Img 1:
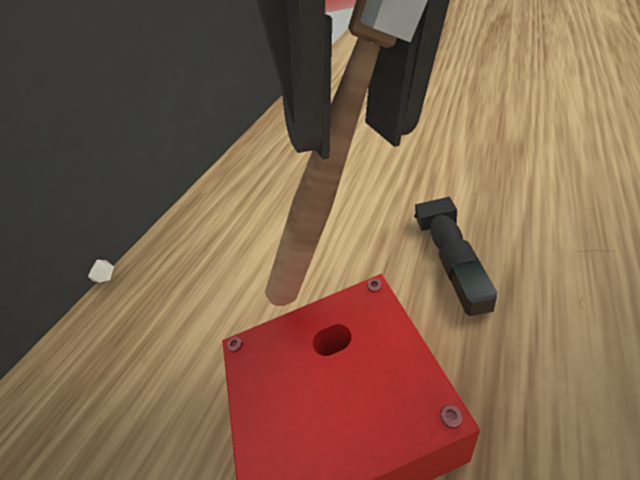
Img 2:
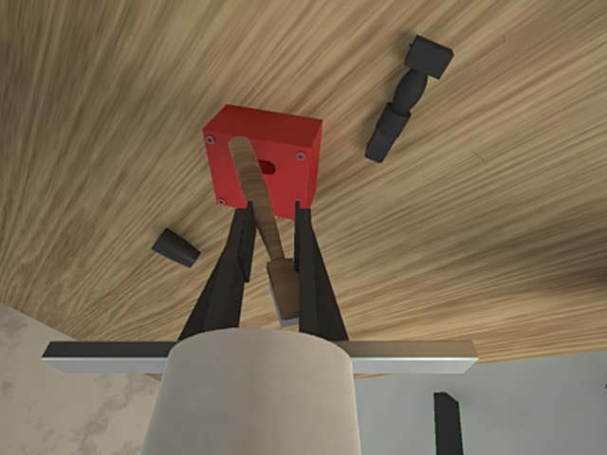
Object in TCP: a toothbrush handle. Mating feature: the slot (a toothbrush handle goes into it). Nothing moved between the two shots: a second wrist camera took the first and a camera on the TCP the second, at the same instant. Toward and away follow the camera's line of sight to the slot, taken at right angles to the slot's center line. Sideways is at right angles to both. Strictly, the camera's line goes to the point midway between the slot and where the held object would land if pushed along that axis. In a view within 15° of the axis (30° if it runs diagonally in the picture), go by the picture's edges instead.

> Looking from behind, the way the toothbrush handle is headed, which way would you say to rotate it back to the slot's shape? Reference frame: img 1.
Counterclockwise.
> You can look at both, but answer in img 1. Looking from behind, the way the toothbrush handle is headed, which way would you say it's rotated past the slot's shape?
Clockwise.
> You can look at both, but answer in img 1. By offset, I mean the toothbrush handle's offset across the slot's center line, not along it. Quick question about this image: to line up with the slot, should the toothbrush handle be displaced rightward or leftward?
It should be displaced rightward.
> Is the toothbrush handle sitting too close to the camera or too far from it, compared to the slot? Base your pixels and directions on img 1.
Too far
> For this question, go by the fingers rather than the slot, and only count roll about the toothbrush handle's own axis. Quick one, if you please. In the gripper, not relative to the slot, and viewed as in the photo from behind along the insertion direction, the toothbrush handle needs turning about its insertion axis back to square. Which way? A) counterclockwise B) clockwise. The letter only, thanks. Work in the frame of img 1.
A
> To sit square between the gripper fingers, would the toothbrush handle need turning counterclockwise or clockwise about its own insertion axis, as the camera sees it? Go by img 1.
Counterclockwise
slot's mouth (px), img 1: (331, 339)
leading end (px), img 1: (279, 300)
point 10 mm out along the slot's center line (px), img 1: (325, 325)
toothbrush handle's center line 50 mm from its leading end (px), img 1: (316, 193)
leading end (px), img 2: (238, 140)
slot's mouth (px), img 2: (265, 167)
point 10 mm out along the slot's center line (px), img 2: (259, 176)
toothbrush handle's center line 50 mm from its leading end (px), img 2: (256, 194)
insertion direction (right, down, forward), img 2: [0.24, -0.69, 0.69]
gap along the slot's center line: 6.9 mm
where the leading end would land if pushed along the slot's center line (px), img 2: (242, 134)
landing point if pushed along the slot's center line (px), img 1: (284, 310)
